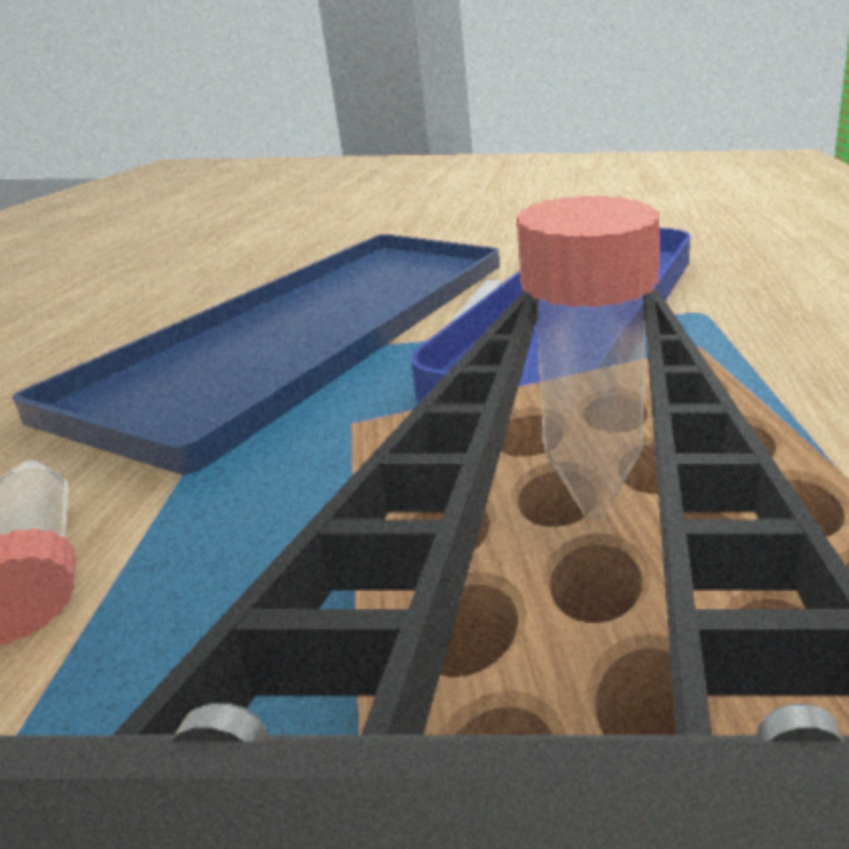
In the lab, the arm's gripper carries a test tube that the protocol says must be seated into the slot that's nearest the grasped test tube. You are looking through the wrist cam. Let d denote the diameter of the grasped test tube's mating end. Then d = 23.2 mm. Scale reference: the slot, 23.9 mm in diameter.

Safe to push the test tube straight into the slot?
Yes. It's lined up and straight, so push it straight in.
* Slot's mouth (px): [596, 575]
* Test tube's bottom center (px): [595, 511]
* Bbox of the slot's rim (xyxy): [549, 538, 642, 617]
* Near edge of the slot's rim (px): [596, 617]
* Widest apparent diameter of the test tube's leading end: 24 px
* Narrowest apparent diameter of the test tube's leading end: 17 px
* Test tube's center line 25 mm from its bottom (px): [593, 425]
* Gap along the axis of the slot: 20 mm
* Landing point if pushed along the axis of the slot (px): [596, 574]
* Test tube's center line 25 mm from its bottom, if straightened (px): [593, 425]
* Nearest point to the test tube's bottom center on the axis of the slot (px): [594, 512]
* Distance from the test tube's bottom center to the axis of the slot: 0 mm
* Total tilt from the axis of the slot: 0 degrees
